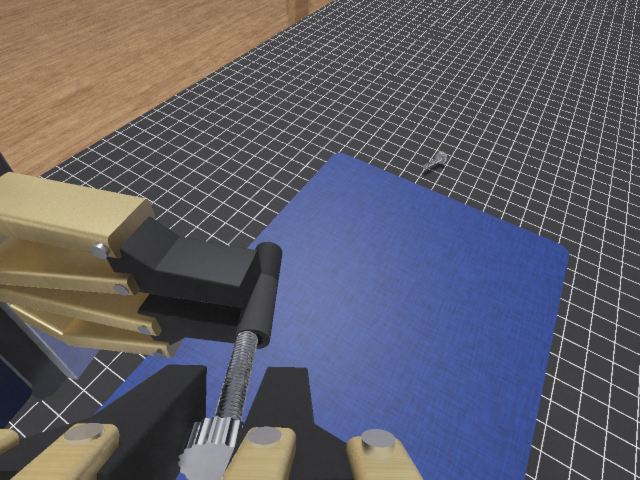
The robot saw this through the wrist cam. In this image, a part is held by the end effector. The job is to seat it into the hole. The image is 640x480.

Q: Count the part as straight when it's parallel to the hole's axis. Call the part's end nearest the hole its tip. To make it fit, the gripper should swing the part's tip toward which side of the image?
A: Left
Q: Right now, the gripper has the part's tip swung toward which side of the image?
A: Right
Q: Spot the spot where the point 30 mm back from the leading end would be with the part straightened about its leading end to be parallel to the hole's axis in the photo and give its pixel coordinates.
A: (222, 462)
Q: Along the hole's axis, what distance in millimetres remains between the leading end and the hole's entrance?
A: 2.8 mm
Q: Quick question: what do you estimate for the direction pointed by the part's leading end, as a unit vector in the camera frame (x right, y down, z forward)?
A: [0.00, -0.46, 0.89]
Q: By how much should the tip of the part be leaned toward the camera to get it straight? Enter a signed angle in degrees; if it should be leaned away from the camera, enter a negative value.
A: 13°
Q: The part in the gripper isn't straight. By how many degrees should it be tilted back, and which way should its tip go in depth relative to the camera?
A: 13°, tip toward the camera
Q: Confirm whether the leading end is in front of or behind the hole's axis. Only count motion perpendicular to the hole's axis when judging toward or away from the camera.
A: In front
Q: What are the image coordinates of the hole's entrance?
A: (252, 339)
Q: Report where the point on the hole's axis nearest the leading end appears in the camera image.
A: (251, 348)
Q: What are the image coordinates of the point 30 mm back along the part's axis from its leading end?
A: (221, 445)
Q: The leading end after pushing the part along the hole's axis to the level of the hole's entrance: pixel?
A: (249, 330)
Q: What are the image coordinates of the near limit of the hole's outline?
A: (253, 333)
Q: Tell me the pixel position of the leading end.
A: (247, 338)
